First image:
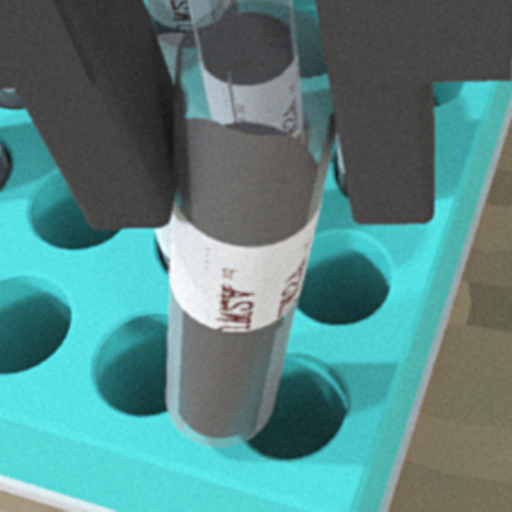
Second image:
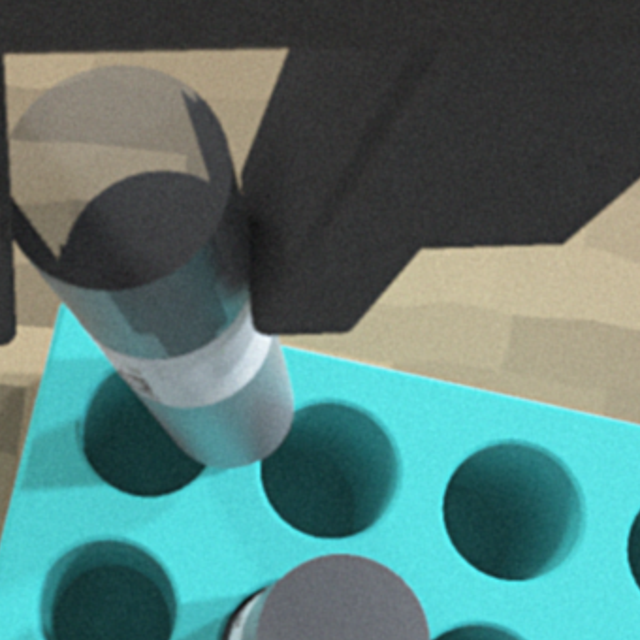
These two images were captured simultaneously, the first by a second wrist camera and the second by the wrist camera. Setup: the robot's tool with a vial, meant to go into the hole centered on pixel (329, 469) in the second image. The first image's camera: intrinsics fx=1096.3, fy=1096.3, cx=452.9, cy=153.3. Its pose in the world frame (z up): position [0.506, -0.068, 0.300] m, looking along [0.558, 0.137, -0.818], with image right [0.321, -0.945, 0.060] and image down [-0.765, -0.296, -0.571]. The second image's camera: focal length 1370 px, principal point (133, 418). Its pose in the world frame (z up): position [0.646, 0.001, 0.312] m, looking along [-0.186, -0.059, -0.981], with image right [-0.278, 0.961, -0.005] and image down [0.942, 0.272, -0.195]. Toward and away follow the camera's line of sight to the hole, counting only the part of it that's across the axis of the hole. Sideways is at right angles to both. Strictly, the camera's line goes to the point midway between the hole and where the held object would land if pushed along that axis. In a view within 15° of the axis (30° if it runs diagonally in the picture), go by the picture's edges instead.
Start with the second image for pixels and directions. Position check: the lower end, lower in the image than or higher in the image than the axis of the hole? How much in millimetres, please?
11.3 mm higher
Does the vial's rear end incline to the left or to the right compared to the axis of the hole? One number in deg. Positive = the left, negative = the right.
9
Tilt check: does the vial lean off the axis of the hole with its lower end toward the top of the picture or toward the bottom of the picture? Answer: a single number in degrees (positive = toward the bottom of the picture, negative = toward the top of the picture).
-1
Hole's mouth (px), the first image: (150, 361)
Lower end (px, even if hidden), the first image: (220, 397)
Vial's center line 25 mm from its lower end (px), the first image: (226, 353)
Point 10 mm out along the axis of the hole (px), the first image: (144, 344)
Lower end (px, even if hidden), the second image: (229, 405)
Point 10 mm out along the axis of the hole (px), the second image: (336, 461)
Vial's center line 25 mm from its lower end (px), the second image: (215, 378)
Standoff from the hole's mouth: 8.1 mm
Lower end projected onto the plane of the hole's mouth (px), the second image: (227, 414)
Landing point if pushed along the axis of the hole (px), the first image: (224, 410)
